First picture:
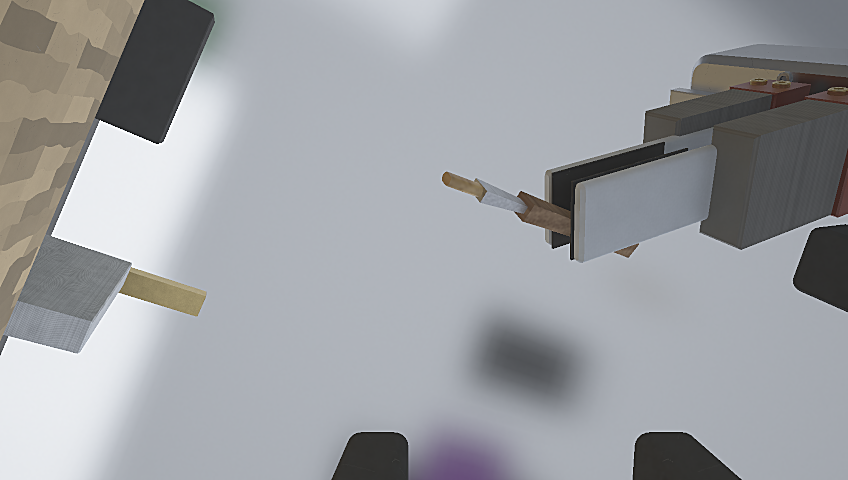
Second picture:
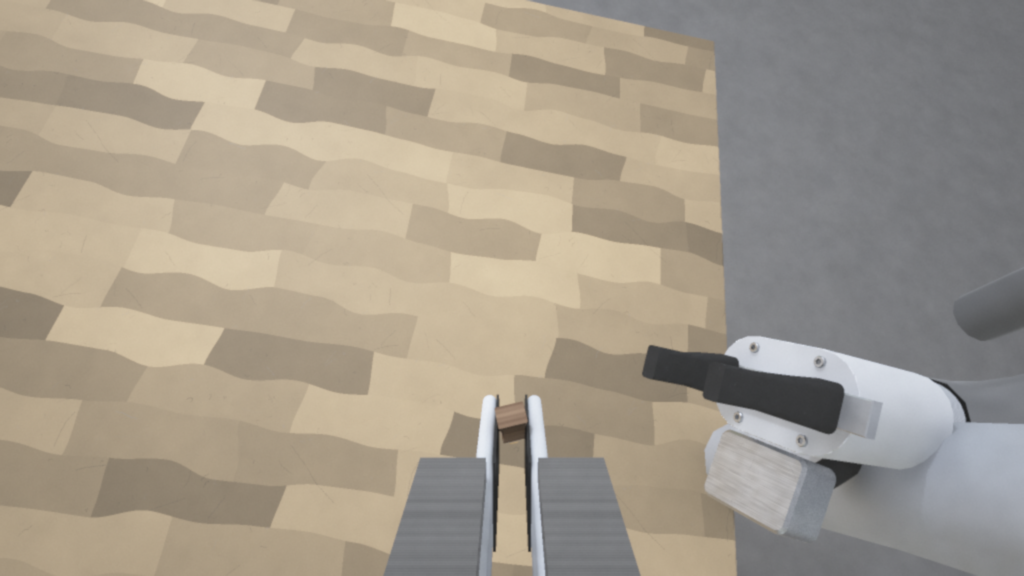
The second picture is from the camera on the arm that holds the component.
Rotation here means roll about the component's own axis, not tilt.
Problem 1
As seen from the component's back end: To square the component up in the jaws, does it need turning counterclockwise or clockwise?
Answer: Clockwise
